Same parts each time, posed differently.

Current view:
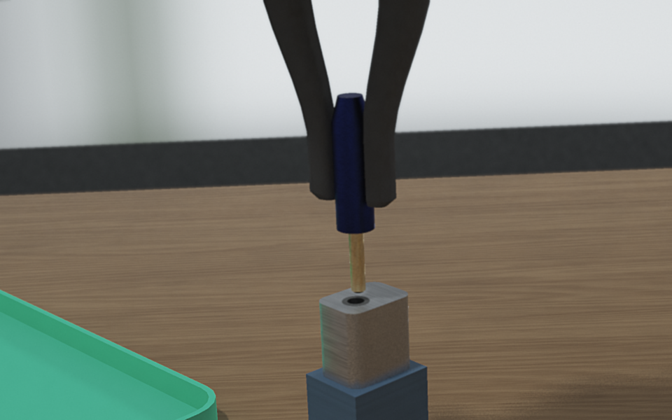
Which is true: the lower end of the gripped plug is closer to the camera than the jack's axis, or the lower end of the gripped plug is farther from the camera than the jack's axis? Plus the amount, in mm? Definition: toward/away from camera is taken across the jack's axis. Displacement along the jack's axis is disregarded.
1.3 mm farther
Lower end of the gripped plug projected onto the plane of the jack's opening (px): (358, 299)
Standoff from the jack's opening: 2.2 mm

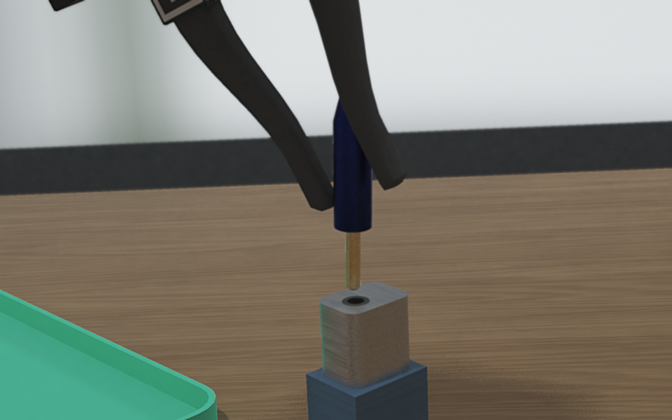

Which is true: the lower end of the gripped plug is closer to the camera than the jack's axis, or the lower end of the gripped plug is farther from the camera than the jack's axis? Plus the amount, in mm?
2.7 mm farther
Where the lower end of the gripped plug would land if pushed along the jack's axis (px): (353, 297)
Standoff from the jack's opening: 2.7 mm

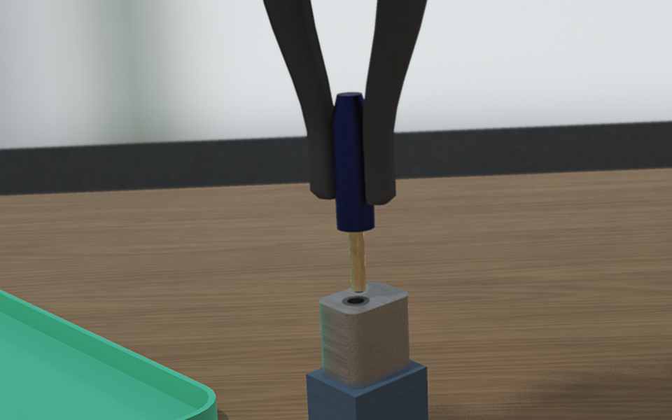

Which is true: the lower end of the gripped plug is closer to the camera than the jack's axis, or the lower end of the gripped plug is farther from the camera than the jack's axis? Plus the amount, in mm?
1.7 mm farther
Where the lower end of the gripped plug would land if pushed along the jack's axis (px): (359, 298)
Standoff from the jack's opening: 2.1 mm

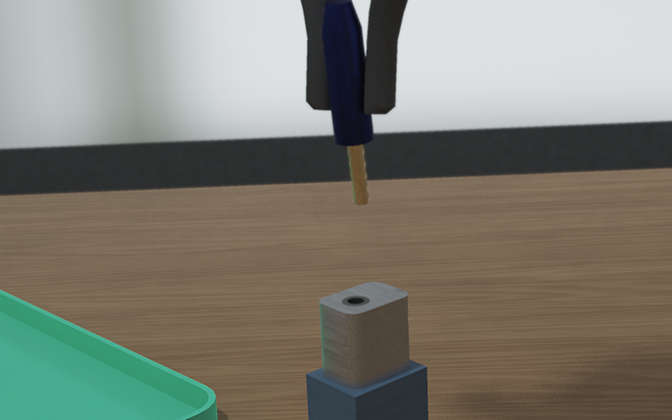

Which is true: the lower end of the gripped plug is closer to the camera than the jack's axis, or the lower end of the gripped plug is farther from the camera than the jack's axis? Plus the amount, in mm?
0.6 mm closer
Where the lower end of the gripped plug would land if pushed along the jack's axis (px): (365, 301)
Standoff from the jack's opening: 27.3 mm
